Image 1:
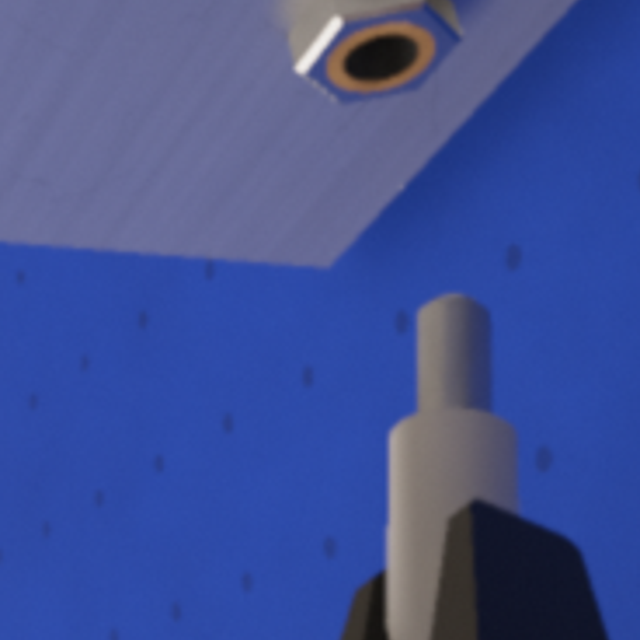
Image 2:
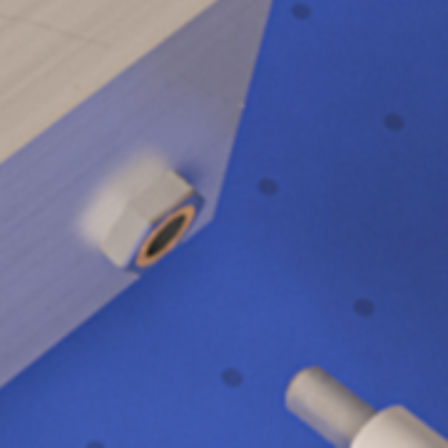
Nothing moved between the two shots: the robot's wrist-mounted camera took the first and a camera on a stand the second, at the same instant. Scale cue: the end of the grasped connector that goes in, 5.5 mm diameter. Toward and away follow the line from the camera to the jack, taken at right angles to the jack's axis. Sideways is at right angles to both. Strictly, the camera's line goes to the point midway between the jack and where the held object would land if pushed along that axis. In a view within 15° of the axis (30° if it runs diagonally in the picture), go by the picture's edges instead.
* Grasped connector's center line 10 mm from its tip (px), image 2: (369, 438)
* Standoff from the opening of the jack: 21.0 mm
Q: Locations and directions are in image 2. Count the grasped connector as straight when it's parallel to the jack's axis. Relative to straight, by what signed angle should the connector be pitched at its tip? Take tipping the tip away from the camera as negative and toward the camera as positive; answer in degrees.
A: +14°
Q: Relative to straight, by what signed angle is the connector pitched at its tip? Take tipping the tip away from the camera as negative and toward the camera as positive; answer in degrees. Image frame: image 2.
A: -14°
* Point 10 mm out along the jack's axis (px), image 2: (233, 297)
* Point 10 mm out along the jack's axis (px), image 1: (411, 168)
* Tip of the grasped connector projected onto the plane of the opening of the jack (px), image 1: (389, 71)
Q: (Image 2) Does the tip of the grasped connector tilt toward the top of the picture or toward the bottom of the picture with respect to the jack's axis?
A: Down
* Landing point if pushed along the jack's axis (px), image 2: (154, 250)
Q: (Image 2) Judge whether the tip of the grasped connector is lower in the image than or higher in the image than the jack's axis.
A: Lower
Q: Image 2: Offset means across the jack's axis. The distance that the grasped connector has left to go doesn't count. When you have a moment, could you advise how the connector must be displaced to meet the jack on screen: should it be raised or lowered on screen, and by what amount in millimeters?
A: Raised, 2.0 mm
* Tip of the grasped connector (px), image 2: (298, 383)
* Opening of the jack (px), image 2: (165, 235)
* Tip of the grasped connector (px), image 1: (454, 307)
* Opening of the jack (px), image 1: (381, 58)
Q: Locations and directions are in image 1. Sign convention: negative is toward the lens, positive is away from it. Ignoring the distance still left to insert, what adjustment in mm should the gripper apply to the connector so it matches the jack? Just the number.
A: -2.1
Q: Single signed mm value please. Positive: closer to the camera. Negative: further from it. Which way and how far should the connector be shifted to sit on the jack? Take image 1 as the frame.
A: 2.1
